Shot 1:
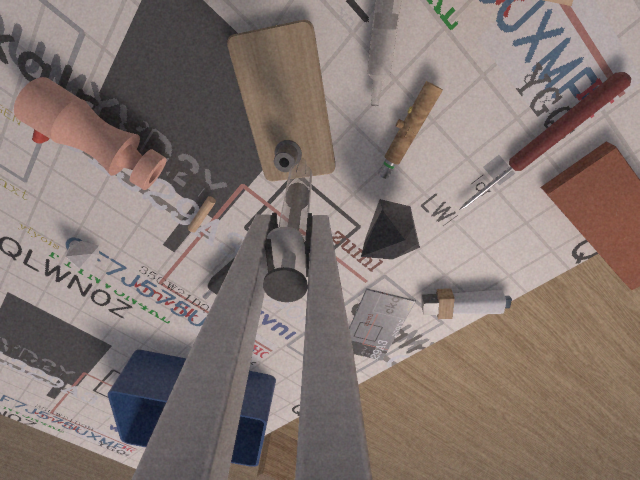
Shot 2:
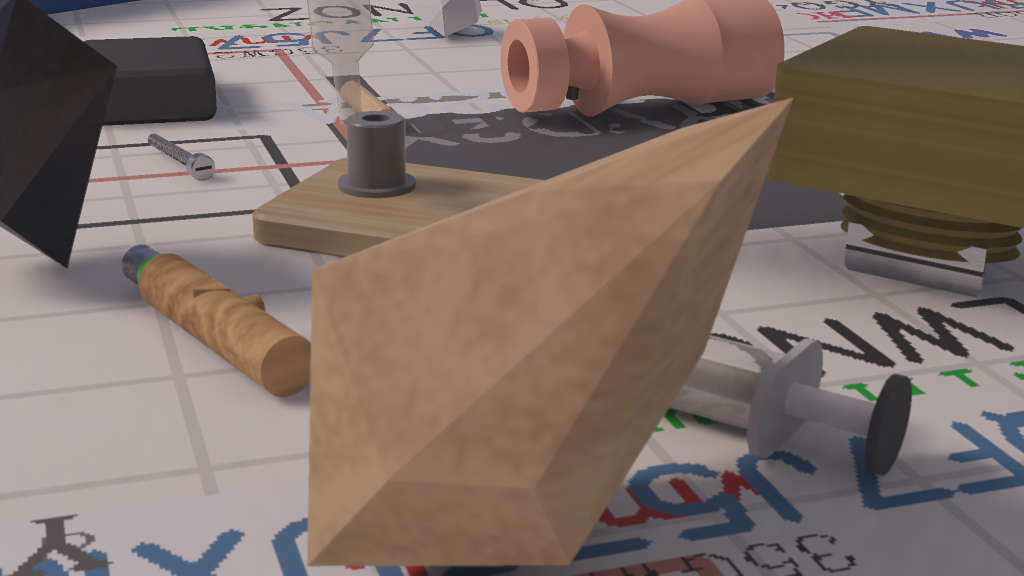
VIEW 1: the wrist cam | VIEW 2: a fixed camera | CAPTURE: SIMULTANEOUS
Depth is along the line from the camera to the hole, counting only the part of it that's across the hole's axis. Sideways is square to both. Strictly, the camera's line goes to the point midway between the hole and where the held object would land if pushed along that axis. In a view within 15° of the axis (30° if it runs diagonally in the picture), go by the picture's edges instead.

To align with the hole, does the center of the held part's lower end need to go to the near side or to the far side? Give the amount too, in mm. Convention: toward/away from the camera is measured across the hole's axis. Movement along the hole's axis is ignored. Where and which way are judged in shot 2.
9.2 mm to the far side
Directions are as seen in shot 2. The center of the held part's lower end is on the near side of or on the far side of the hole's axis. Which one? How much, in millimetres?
9.2 mm to the near side
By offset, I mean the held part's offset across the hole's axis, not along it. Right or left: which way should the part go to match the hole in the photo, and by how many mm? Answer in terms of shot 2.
Right, 4.8 mm
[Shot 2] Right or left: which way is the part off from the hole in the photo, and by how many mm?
Left, 4.8 mm
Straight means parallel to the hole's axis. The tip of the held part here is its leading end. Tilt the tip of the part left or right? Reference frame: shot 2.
Left
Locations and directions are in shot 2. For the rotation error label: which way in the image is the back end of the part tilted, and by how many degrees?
Left, 5°
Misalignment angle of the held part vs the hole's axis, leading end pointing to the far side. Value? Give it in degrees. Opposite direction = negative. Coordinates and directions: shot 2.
1
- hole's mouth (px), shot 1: (284, 162)
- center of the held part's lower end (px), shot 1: (302, 161)
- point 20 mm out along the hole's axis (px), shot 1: (277, 177)
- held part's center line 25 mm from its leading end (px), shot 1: (299, 183)
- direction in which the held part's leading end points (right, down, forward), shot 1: [0.02, -0.60, 0.80]
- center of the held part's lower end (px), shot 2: (351, 122)
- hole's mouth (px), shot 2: (375, 118)
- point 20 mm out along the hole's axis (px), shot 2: (374, 18)
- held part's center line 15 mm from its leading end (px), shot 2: (343, 46)
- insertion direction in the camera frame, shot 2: [-0.02, 0.93, 0.36]
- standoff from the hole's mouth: 1.6 mm
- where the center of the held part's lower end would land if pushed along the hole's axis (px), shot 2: (351, 130)
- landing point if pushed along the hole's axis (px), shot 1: (302, 160)
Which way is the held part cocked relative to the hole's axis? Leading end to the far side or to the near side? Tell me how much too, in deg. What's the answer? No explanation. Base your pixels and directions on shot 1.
1° to the near side
